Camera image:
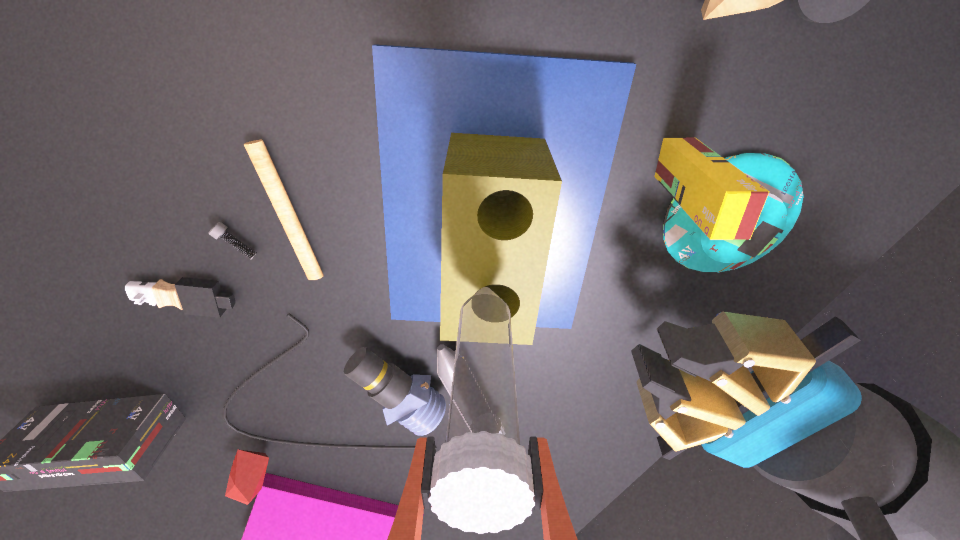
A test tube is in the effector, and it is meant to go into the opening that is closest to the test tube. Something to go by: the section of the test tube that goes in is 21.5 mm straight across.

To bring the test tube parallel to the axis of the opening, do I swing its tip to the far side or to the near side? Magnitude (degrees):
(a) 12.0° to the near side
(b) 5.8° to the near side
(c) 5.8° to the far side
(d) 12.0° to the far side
b
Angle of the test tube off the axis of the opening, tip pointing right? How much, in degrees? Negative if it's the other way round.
0.7
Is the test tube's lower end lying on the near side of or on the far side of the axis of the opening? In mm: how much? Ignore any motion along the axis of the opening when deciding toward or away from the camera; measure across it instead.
Near side, 8 mm
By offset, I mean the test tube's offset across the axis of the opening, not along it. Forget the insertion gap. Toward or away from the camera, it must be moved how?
Away from the camera
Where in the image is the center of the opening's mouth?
(495, 304)
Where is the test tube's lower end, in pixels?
(485, 291)
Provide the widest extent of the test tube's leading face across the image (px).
12 px
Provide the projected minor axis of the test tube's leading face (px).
10 px
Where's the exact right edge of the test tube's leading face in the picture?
(491, 291)
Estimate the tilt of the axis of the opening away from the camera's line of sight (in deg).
38.8°
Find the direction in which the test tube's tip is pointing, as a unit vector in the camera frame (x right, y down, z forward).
[0.02, -0.47, 0.88]
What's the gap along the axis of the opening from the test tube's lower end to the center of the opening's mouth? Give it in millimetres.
1 mm
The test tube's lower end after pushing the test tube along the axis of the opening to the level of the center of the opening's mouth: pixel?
(485, 290)
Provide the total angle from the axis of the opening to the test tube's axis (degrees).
5.9°
